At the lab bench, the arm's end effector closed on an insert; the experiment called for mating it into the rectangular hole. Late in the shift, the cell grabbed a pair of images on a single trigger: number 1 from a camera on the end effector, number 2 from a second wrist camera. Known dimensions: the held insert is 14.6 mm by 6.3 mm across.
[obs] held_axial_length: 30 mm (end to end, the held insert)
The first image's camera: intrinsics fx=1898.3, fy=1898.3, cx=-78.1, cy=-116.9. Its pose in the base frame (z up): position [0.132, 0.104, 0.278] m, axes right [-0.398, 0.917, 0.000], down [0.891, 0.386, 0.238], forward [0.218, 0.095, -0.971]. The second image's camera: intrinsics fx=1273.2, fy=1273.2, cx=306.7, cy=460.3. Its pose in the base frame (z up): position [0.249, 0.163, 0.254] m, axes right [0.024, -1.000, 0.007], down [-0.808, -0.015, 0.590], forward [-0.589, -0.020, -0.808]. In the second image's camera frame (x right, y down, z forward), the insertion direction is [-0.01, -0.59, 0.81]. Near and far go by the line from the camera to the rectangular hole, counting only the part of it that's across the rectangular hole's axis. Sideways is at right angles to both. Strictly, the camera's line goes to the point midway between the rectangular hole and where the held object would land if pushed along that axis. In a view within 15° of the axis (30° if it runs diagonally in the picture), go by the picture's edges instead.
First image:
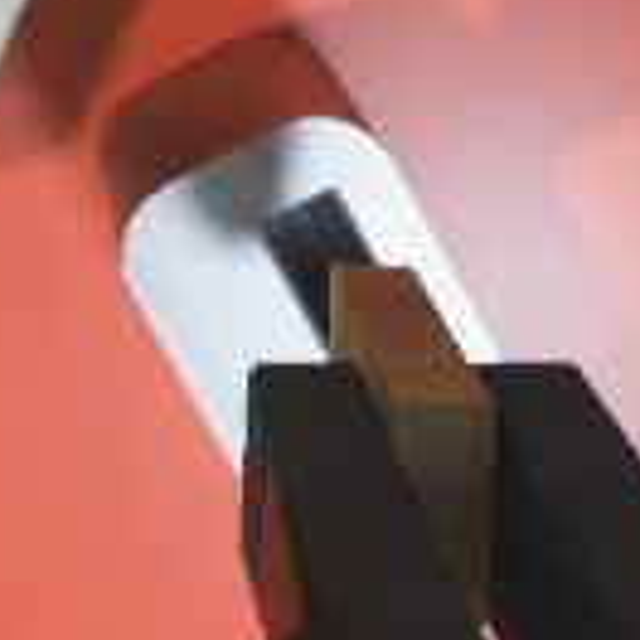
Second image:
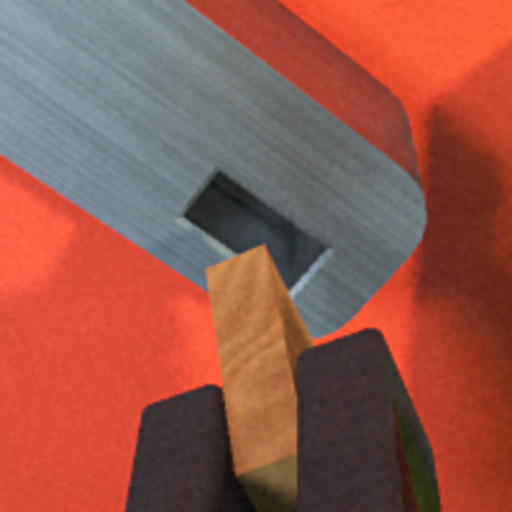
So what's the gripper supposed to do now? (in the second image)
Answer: Tilt the insert's rear end 8 degrees to the left and 6 degrees nearer to the camera, pivoting on its leading end. Roll it 30 degrees anticlockwise, as seen from its rear end. Shift the insert 1.2 mm to the left and 0.8 mm nearer to the camera. Then slide it straight in.
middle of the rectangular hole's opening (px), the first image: (336, 280)
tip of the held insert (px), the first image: (369, 353)
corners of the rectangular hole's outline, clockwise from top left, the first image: (261, 229), (332, 192), (410, 331), (340, 367)
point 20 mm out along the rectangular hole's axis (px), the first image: (391, 394)
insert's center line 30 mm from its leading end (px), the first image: (439, 511)
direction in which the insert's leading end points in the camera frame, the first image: [0.08, -0.09, 0.99]
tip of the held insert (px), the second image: (263, 310)
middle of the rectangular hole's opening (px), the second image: (255, 235)
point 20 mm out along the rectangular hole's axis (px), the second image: (250, 325)
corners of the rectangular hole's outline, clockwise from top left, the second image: (218, 172), (327, 250), (290, 293), (181, 219)
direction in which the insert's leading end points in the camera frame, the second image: [-0.14, -0.67, 0.73]
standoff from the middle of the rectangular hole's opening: 15.6 mm
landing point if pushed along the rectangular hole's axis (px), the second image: (266, 242)
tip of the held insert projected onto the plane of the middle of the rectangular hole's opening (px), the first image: (328, 267)
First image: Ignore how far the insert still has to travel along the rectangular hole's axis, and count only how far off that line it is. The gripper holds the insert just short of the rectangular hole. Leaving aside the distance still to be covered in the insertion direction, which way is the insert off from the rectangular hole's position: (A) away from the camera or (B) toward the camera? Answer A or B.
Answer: B
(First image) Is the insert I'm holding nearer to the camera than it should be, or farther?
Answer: It's nearer than it should be.
